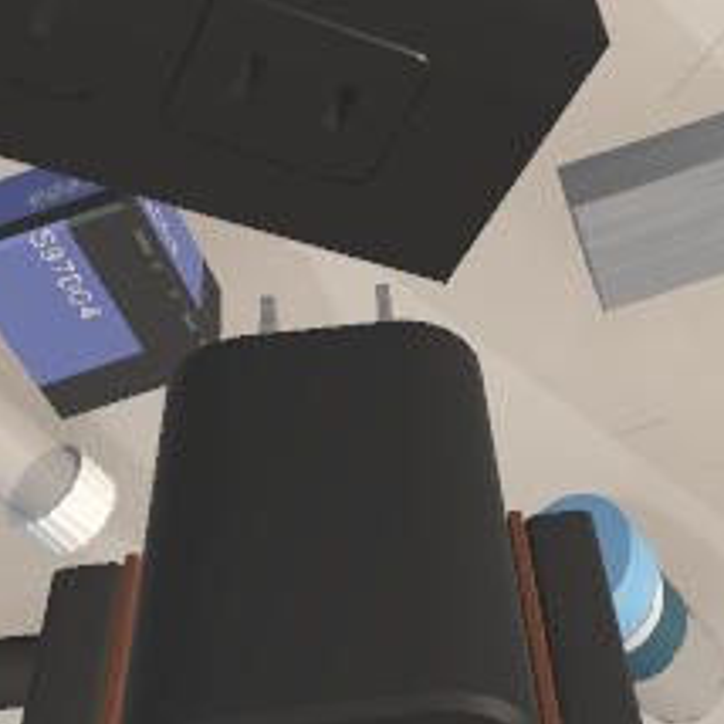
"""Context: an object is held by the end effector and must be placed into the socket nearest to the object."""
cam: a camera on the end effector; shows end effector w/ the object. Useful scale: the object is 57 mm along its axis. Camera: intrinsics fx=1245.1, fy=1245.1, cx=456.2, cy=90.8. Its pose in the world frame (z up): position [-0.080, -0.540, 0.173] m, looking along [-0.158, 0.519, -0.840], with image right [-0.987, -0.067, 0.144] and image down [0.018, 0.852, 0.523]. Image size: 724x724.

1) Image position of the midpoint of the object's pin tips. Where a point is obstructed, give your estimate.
(327, 309)

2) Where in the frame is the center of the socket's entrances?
(294, 93)

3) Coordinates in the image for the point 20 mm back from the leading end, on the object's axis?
(329, 441)

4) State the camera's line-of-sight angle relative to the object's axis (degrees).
40

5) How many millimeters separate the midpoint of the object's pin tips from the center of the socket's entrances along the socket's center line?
31 mm

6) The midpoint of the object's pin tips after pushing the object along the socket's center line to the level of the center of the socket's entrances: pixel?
(325, 133)

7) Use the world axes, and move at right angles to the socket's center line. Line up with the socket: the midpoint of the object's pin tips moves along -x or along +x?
+x

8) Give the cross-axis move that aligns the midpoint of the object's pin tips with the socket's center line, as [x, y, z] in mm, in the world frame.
[4.0, -6.6, 0.5]

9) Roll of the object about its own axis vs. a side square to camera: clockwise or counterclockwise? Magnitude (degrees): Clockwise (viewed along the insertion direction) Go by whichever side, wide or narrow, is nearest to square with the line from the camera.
5 degrees counterclockwise

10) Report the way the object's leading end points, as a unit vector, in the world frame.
[-0.05, 0.02, -1.00]

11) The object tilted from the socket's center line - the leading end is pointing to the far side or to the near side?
Far side

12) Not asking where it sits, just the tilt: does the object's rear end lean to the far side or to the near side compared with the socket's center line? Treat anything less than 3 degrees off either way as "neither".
Near side

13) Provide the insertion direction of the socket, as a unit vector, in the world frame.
[-0.04, -0.11, -0.99]

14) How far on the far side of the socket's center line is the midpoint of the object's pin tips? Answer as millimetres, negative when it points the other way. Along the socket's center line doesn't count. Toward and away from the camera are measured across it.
7

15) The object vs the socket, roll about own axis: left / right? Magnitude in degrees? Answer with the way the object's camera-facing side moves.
29 degrees left
